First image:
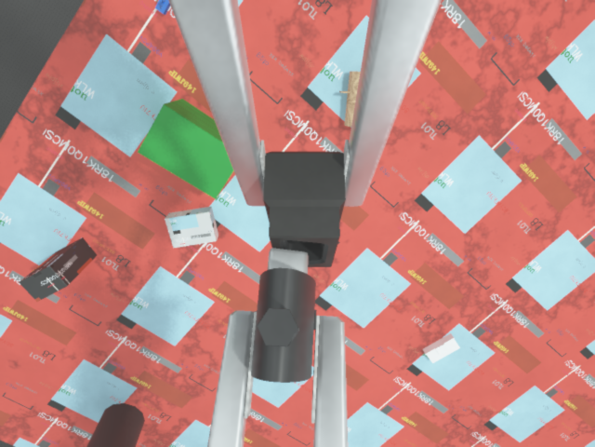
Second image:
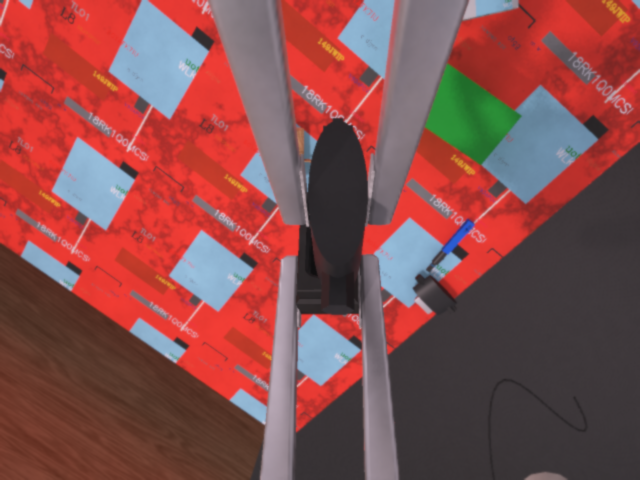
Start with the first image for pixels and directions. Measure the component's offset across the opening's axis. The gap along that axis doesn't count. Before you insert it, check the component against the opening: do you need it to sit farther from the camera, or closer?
Closer
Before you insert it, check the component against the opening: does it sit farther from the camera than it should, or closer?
Farther
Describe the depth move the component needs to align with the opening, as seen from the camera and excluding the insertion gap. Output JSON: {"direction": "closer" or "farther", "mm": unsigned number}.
{"direction": "closer", "mm": 1}
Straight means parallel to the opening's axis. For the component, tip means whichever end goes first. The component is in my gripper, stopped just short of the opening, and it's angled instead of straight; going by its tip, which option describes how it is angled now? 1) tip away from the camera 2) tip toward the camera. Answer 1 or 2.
2
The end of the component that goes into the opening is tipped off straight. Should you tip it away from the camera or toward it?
away
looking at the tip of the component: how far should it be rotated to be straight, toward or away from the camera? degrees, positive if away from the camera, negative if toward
+3°
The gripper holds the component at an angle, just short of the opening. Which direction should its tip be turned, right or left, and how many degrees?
Left, 3 degrees
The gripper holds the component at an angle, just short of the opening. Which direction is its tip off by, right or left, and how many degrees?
Right, 3 degrees
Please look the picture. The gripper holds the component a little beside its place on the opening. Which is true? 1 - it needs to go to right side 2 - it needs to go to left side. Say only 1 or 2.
1
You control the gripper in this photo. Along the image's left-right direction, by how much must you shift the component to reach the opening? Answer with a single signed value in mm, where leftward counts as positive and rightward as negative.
-4 mm
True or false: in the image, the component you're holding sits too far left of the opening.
True
